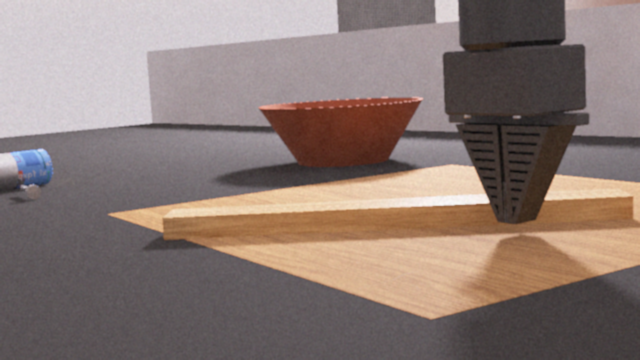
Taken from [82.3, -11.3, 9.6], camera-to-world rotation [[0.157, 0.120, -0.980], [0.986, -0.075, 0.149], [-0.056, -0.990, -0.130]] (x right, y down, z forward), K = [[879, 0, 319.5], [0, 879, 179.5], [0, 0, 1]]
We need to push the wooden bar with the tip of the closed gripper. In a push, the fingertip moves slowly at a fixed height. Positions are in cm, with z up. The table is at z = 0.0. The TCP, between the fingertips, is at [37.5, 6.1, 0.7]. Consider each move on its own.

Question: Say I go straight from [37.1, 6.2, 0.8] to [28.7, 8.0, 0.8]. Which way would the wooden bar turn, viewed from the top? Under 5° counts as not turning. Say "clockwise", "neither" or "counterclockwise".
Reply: counterclockwise

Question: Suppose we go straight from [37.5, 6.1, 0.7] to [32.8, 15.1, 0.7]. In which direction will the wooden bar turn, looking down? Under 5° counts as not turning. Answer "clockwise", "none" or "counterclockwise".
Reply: counterclockwise

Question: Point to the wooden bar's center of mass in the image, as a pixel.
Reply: [393, 213]

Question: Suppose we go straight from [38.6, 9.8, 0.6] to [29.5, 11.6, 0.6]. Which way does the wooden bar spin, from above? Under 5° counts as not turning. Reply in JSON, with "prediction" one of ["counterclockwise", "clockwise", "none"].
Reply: {"prediction": "counterclockwise"}

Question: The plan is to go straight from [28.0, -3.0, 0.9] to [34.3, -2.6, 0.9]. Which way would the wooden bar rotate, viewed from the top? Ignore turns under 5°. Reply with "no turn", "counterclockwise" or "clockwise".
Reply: counterclockwise

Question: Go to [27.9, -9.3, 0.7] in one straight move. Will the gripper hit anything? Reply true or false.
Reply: true

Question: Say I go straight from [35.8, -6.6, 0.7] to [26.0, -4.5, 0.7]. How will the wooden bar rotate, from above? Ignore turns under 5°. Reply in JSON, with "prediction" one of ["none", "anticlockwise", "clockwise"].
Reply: {"prediction": "clockwise"}

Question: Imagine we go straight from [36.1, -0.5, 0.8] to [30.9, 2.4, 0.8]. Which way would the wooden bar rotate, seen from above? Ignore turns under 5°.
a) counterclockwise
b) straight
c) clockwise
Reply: a

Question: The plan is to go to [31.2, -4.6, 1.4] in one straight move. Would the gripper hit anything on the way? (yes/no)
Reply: yes

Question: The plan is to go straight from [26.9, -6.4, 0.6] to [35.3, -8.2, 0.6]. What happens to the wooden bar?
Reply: It slides, and turns counterclockwise by about 30° (seen from above).
